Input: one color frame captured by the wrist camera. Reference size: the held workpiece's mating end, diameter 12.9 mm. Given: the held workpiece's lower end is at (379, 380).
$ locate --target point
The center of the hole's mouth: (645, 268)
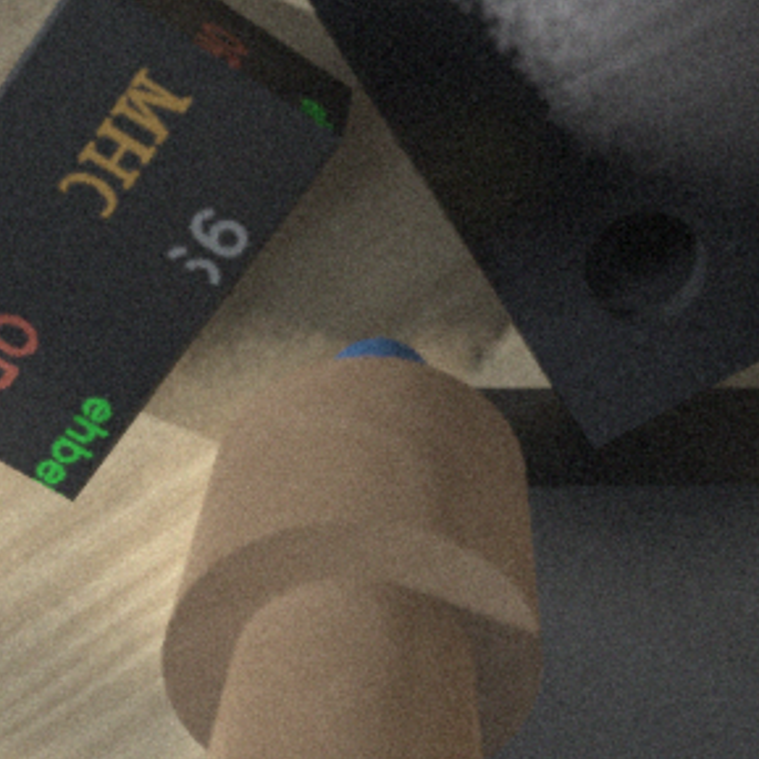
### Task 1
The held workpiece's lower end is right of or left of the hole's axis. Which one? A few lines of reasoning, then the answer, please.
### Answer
Tip at (379, 380), hole at (645, 268)
Gap along the axis ≈ 1.0 mm
Pushed straight in, it lands at (379, 376)
Its miss has a component of 279.9 px left
Scale that way ≈ 8.33 px/mm
Offset = 279.9 / 8.33 = 33.6 mm
Final answer: left

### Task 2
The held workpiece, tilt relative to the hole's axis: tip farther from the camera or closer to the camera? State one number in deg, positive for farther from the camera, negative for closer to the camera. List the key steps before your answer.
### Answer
If it were straight, the held workpiece would be seen about 34° from end-on
It's seen about 40° from end-on
Its tail end leans 40 - 34 = 6° farther from the camera, so its tip points closer to the camera
Final answer: -6

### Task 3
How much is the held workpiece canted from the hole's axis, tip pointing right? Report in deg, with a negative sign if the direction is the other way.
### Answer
+3

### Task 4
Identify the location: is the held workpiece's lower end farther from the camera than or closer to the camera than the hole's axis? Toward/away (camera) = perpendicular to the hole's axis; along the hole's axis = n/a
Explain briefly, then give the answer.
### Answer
Tip at (379, 380), hole at (645, 268)
Gap along the axis ≈ 1.0 mm
Pushed straight in, it lands at (379, 376)
Its miss has a component of 58.1 px farther from the camera
Scale that way ≈ 7.51 px/mm
Offset = 58.1 / 7.51 = 7.7 mm
Final answer: farther
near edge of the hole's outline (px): (637, 212)
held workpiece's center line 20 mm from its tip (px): (367, 519)
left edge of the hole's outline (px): (584, 279)
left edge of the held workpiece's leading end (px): (329, 388)
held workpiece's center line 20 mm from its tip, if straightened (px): (372, 502)
